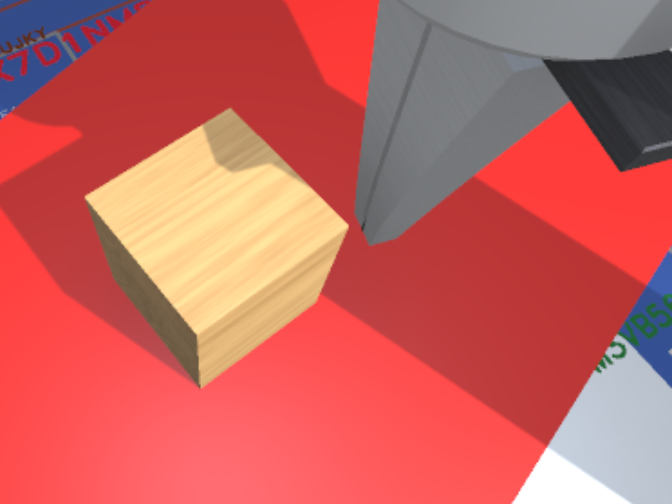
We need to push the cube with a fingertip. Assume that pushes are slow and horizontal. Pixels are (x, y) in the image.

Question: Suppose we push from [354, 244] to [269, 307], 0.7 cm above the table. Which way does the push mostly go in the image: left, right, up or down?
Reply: left

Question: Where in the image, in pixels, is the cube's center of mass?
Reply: [214, 256]

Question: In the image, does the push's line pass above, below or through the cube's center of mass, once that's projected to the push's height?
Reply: Below it

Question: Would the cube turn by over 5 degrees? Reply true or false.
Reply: true
